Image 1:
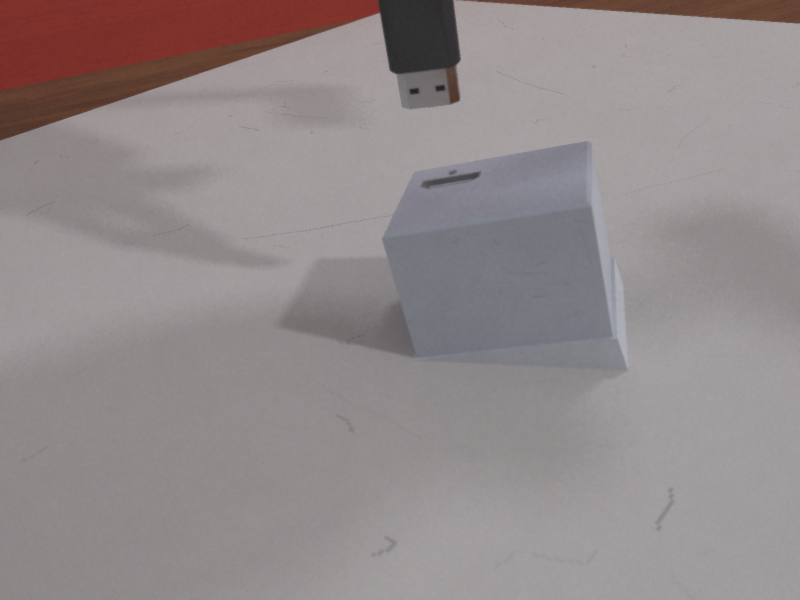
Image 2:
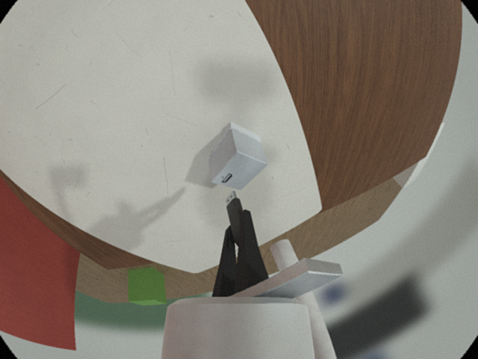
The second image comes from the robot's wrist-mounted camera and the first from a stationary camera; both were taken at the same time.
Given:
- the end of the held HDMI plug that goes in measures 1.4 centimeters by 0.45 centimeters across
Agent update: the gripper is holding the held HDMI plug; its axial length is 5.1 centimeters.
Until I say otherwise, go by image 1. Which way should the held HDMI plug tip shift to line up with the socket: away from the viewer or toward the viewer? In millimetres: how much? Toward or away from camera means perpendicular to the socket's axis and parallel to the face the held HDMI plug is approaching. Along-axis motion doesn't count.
0.8 mm away
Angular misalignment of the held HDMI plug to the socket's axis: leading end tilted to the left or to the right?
left
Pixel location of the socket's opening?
(450, 180)
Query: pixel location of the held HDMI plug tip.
(430, 104)
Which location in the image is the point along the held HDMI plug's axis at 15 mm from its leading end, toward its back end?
(421, 41)
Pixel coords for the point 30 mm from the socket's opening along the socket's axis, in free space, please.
(421, 62)
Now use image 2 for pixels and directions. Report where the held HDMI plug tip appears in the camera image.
(230, 195)
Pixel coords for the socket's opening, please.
(227, 178)
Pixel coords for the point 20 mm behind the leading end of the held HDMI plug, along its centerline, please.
(235, 213)
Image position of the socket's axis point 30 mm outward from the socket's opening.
(231, 204)
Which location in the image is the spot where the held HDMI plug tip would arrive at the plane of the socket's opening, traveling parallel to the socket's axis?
(227, 178)
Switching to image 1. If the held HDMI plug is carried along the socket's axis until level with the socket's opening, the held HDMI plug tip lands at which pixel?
(450, 182)
